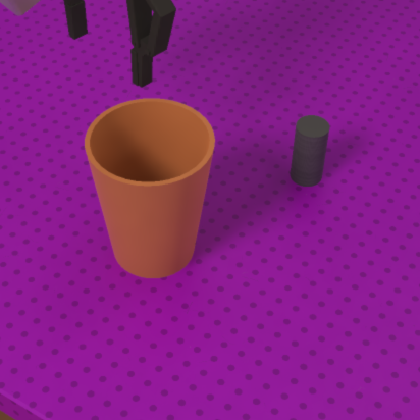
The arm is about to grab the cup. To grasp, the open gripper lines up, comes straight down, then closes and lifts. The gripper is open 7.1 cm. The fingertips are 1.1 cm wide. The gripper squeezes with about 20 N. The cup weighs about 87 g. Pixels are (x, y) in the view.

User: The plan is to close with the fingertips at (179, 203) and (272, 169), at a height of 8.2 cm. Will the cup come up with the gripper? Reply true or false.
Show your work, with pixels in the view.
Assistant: Way in: a finger hits the cup at (173, 182).
Answer: false
